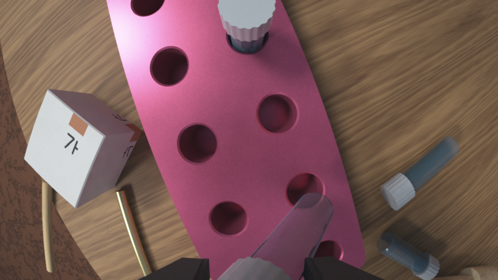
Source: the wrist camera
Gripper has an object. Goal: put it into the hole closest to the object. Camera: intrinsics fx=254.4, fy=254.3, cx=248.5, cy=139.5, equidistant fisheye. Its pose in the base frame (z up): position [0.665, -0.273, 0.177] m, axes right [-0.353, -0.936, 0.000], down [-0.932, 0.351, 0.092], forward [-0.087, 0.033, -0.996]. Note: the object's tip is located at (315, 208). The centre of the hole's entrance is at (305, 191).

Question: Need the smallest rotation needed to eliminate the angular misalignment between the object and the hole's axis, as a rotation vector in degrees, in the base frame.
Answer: [30, -4, 0]
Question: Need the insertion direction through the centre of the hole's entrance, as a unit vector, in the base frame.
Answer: [0.00, 0.00, -1.00]
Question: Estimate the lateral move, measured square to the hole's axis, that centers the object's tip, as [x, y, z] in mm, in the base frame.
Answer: [0.9, -0.5, 0.0]
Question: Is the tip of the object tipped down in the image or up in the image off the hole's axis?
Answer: Up
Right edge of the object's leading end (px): (332, 212)
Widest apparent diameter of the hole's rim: 38 px
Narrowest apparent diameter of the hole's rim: 34 px
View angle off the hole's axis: 21°
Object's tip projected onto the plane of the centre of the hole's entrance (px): (305, 194)
